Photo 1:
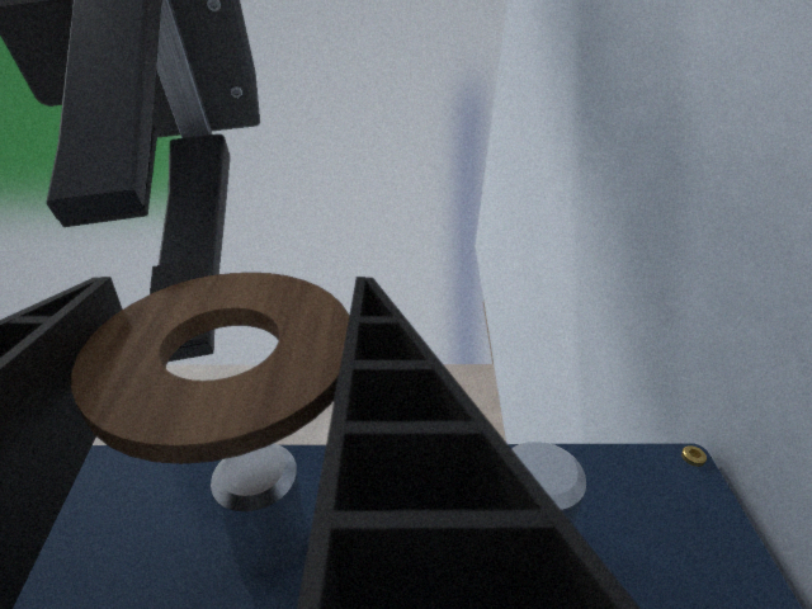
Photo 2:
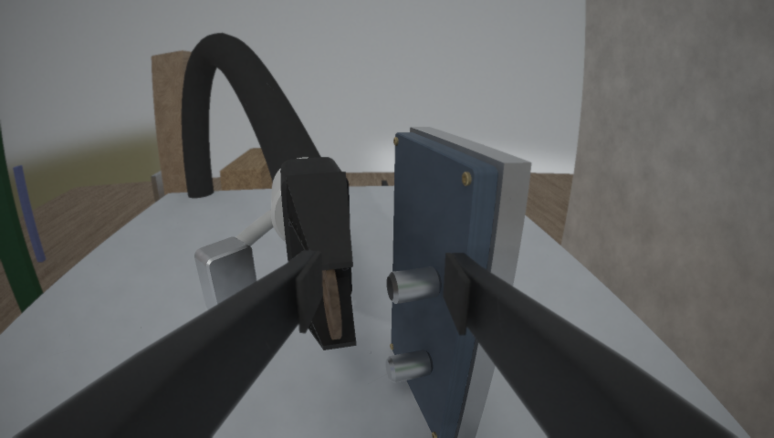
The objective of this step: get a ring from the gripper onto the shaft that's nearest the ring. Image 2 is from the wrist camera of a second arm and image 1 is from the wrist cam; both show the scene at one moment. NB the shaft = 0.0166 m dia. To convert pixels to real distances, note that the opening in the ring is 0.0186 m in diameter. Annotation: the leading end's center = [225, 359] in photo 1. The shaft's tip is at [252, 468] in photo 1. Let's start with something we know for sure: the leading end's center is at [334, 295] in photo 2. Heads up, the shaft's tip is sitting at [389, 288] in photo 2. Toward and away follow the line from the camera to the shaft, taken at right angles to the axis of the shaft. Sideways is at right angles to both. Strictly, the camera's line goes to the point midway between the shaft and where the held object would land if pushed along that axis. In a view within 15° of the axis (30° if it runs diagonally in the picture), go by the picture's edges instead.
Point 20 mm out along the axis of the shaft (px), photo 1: [234, 394]
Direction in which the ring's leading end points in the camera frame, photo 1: [-0.01, 0.82, 0.57]
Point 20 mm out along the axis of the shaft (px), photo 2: [351, 293]
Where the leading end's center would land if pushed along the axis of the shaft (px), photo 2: [389, 288]
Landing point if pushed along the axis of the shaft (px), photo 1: [252, 470]
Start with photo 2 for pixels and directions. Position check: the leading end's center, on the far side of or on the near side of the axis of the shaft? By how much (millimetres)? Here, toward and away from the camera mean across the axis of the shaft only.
0 mm
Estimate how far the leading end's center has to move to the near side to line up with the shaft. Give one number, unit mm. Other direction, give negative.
0
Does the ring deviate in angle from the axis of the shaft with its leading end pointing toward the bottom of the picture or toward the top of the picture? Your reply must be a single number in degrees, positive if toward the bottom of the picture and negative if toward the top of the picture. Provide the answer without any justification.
0
